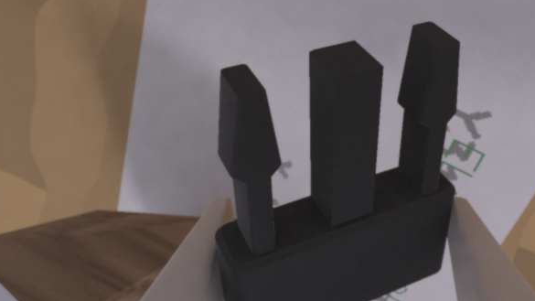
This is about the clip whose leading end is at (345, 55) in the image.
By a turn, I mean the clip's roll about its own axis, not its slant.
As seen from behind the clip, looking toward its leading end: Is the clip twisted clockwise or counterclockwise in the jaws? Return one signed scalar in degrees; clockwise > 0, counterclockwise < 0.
27
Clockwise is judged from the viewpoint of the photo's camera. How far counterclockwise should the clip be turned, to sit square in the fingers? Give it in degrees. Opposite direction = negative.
-27
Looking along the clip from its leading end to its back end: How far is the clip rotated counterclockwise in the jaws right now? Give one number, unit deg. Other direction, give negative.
27
